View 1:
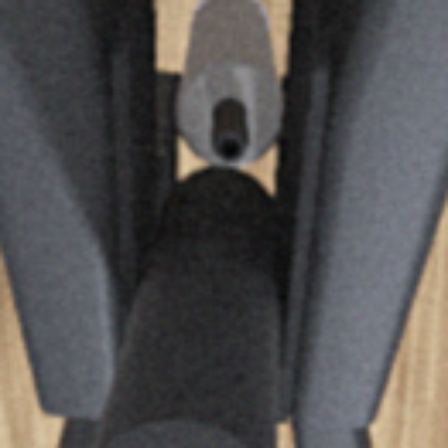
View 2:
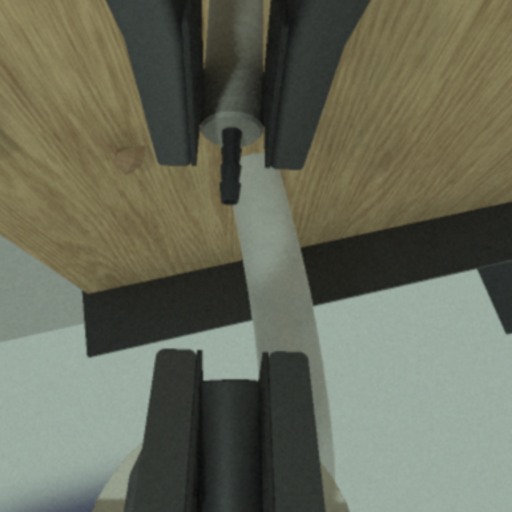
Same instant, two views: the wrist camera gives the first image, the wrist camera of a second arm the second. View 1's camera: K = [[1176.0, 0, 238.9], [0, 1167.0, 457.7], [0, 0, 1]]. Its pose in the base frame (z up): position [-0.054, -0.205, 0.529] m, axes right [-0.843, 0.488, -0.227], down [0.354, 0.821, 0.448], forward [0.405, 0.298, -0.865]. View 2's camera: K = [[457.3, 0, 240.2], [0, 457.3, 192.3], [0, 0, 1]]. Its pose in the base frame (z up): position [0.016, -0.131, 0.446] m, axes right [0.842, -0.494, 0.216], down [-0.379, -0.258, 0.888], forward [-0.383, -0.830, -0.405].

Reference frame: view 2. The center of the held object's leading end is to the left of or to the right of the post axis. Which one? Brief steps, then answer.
Leading end at (229, 381), post at (229, 201)
Gap along the axis ≈ 28.9 mm
Pushed straight on, it lands at (234, 205)
Its miss has a component of 4.5 px right
Scale that way ≈ 5.67 px/mm
Offset = 4.5 / 5.67 = 0.8 mm
So: right
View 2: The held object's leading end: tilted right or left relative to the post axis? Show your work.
Leading end at (229, 381)
10 mm back along its center line: (229, 457)
If it were straight, that would be at (227, 457)
The difference has a component of 2.5 px right
At about 7.1 px/mm, that's 2.5 / 7.1 = 0.4 mm
Its rear end leans asin(0.4 / 10) = 2° that way, so its leading end points left
So: left
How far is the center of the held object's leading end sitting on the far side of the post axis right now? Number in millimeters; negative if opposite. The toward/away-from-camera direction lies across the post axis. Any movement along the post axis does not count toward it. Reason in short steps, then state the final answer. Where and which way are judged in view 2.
View 2: leading end at (229, 381), post at (229, 201)
View 1: leading end at (220, 221), post at (229, 147)
Let g be the gap along the axis, d the offset away from view 2's camera, and s the offset to the right in view 2
s ≈ 0.8 mm
In view 2 it looks 26.9 mm out along the axis: 0.91 g + 0.42 d = 26.9
In view 1 it looks 5.5 mm out along the axis: 0.24 g - 0.97 d - 0.03 s = 5.5
Solving: g = 28.9 mm, d = 1.5 mm
So: 1.5
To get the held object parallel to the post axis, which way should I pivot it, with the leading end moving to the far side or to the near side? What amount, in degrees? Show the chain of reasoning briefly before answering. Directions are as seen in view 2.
If it were straight, the held object would be seen about 87° from end-on
It's seen about 87° from end-on
Its rear end leans 87 - 87 = 0°
So: 0°
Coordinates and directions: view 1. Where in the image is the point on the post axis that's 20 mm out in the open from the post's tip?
(229, 206)
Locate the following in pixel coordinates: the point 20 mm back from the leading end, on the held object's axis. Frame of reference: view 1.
(206, 318)
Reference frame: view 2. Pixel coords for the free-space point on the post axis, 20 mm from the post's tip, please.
(226, 318)
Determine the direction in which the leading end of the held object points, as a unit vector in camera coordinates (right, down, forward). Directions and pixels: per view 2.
[-0.02, -0.90, 0.43]
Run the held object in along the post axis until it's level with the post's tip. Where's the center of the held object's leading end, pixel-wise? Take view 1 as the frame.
(222, 133)
